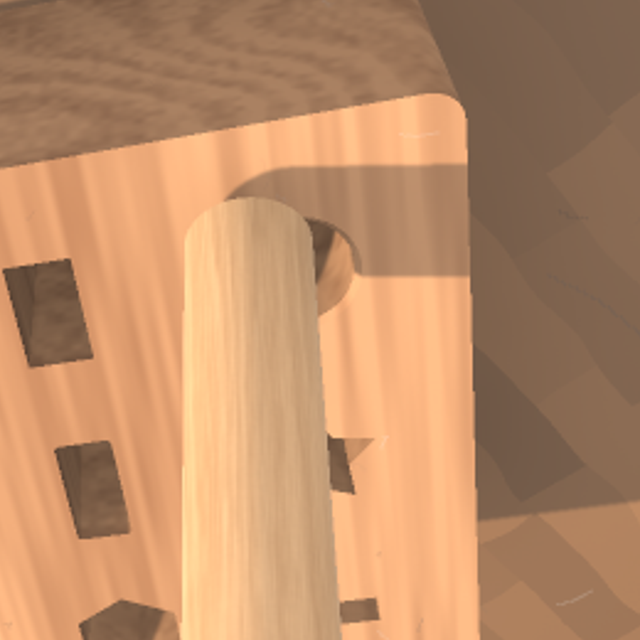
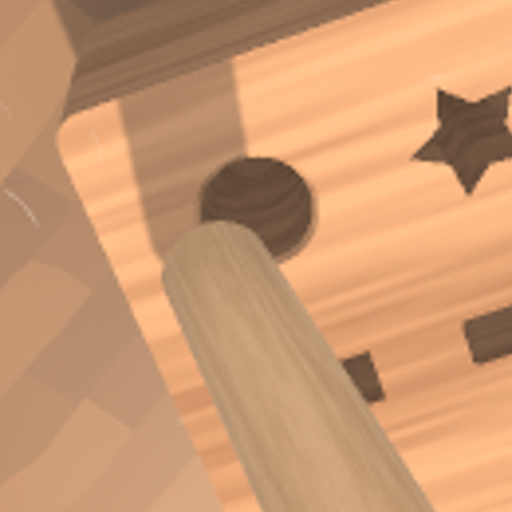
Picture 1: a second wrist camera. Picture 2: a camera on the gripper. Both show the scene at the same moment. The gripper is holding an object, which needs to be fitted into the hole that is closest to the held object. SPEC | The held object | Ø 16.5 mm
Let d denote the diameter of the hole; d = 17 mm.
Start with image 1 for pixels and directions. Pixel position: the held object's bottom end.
(248, 245)

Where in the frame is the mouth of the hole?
(292, 276)

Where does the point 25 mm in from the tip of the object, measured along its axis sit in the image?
(252, 390)

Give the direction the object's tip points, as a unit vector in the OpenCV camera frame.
[0.08, -0.78, 0.62]

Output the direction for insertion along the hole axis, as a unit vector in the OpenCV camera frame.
[0.04, -0.64, 0.77]

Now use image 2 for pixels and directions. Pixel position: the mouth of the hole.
(257, 212)

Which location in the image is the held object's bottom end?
(216, 272)

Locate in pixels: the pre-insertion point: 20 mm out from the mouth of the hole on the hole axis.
(266, 268)

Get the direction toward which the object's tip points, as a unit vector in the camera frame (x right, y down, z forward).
[-0.29, -0.45, 0.84]

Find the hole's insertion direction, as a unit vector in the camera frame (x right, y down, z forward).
[-0.10, -0.46, 0.88]

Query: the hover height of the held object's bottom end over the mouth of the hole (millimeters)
4

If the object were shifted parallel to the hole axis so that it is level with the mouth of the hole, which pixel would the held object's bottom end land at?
(215, 260)

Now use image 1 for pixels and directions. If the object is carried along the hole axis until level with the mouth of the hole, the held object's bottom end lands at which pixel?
(245, 228)

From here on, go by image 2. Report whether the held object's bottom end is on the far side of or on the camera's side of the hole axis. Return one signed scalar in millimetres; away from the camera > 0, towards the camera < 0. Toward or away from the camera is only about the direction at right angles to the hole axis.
7

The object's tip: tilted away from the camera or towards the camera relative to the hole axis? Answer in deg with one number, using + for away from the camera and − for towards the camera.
-1

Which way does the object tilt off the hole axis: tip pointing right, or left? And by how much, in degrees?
11 deg left

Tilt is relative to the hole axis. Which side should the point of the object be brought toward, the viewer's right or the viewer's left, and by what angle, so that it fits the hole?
The viewer's right, 11°

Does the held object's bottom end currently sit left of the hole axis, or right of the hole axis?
Left

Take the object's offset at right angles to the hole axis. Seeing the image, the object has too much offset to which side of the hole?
The left
